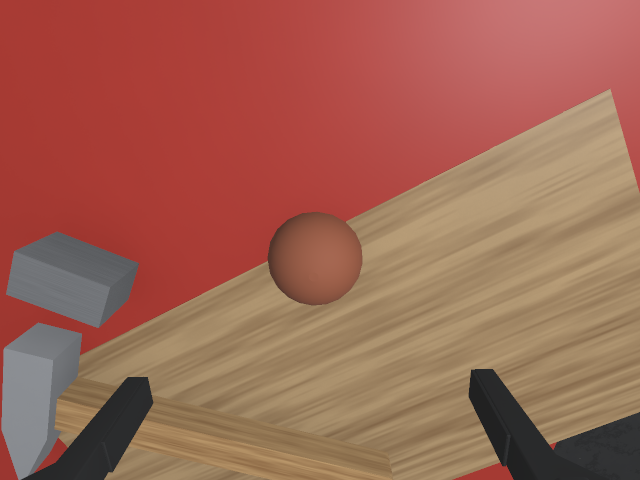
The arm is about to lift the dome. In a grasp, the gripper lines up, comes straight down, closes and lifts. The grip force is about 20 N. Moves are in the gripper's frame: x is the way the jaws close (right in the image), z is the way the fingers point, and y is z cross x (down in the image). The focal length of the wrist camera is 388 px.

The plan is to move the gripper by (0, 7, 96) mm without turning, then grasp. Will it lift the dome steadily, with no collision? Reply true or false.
false

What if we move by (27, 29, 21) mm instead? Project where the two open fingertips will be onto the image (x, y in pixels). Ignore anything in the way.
(261, 413) and (517, 408)

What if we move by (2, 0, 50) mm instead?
(207, 307) and (432, 301)

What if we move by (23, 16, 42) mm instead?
(257, 350) and (488, 344)
